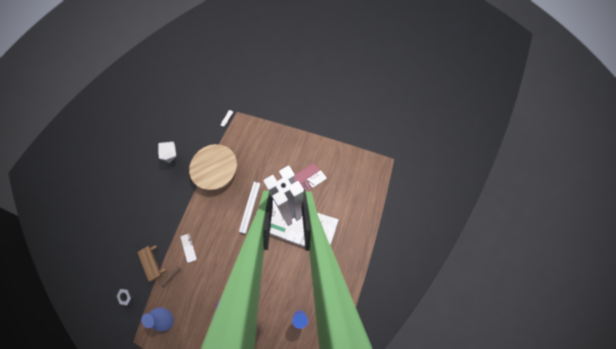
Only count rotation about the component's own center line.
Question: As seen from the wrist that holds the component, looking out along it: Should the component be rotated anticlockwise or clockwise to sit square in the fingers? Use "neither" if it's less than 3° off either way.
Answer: Clockwise
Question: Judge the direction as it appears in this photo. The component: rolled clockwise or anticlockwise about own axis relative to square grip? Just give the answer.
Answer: Anticlockwise
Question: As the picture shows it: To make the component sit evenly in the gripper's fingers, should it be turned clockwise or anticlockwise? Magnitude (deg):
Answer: Clockwise, 31°
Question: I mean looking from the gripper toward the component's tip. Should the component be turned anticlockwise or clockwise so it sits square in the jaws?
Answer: Clockwise
